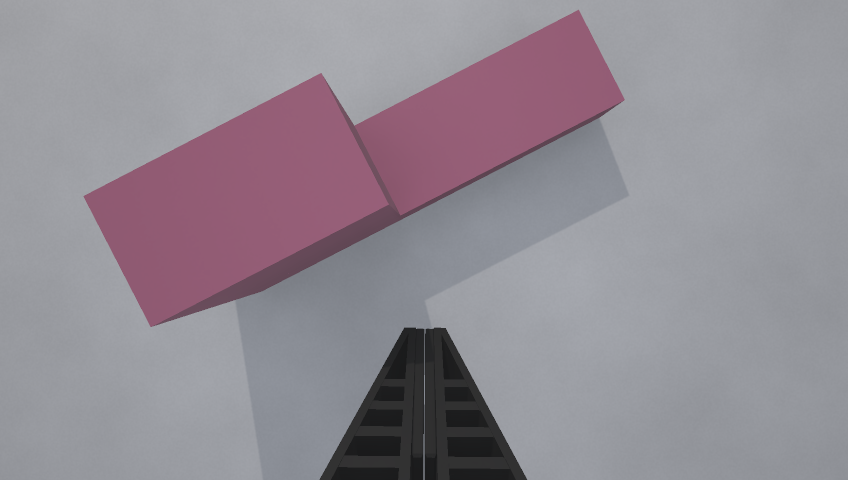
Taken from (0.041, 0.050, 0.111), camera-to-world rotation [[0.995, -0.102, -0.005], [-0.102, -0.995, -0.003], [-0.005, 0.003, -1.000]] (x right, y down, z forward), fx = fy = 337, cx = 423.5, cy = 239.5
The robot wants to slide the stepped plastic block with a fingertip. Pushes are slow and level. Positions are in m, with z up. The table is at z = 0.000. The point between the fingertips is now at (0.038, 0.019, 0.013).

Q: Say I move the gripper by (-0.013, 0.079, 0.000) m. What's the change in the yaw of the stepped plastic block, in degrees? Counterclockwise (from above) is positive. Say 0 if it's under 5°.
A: 27

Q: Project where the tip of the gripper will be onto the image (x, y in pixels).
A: (351, 83)

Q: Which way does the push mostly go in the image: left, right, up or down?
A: up

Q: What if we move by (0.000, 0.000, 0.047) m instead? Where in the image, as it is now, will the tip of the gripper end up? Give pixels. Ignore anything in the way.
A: (424, 446)

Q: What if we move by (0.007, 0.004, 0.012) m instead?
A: (450, 342)

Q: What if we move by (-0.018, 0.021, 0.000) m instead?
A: (355, 282)

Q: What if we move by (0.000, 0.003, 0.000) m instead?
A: (423, 336)
